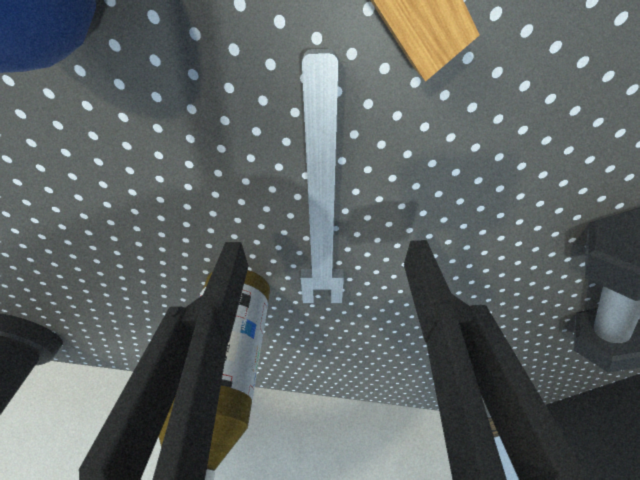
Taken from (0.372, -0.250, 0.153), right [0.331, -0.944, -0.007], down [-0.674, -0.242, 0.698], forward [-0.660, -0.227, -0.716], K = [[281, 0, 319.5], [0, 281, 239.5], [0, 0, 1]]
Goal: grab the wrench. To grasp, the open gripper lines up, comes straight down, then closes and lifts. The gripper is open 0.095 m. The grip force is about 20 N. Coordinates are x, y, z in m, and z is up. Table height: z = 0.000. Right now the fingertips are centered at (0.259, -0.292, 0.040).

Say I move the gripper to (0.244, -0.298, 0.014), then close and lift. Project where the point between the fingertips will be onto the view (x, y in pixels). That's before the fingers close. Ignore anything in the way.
(326, 242)

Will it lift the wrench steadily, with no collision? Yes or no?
No
